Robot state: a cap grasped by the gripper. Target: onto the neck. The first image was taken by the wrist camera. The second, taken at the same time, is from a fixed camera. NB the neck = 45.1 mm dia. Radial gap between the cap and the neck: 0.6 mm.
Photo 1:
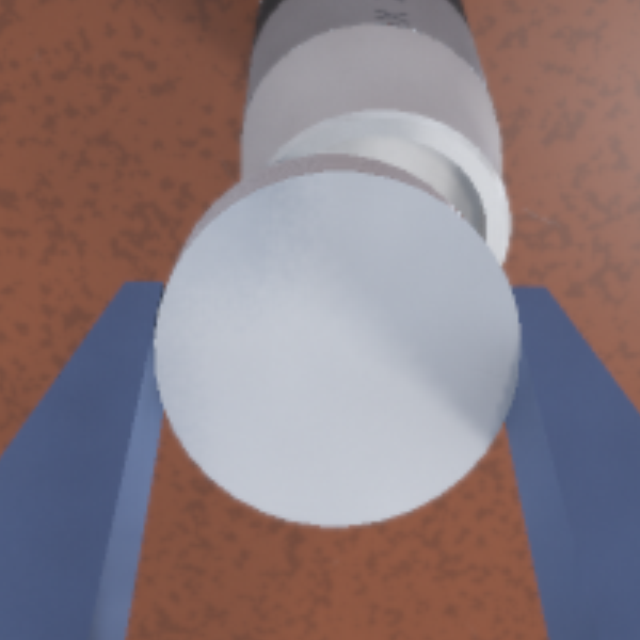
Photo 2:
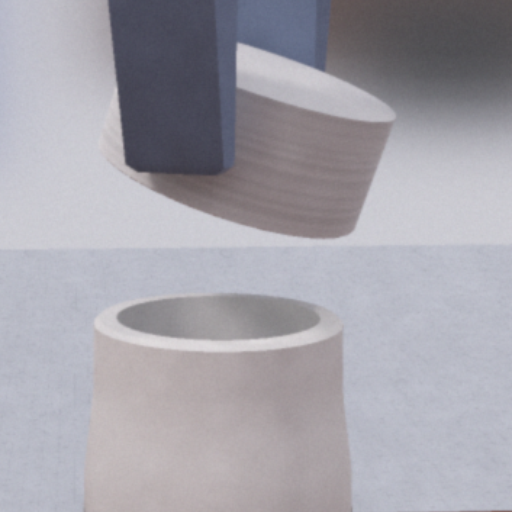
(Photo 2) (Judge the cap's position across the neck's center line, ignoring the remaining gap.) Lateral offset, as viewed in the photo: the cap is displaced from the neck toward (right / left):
Right
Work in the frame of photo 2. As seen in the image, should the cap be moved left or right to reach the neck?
Left
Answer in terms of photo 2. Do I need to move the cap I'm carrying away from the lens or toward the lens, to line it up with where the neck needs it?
I need to move it toward the lens.
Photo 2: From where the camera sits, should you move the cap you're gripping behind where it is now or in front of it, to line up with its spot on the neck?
In front
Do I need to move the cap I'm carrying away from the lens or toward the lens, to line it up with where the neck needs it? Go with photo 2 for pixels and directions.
I need to move it toward the lens.
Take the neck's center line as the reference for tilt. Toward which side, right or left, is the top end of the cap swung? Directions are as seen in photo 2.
right
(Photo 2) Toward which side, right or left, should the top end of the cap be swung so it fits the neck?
left
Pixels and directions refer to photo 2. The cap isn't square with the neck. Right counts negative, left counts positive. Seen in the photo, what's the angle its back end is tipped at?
-18°
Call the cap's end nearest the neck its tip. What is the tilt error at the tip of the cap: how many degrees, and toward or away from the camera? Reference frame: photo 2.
8° away from the camera
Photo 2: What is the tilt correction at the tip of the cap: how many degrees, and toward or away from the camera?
8° toward the camera
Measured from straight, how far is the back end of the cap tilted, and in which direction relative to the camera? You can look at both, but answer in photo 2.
8°, toward the camera
